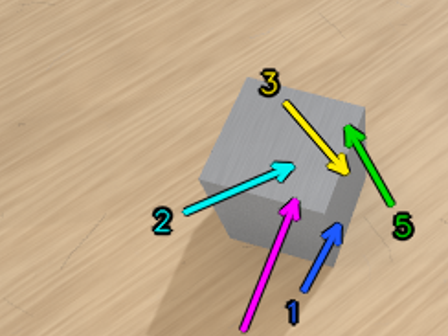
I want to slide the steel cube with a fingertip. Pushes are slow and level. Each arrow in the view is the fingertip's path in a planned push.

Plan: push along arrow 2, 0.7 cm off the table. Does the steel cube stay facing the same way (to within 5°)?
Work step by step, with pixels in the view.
The push goes from (185, 211) to (290, 166).
In the view, it goes mostly right.
The center of mass is at (292, 177). Projected to the push's height, it's at (298, 199).
The push's line passes above the center of mass.
Pushing right, above the center of mass, turns it clockwise.
Answer: No
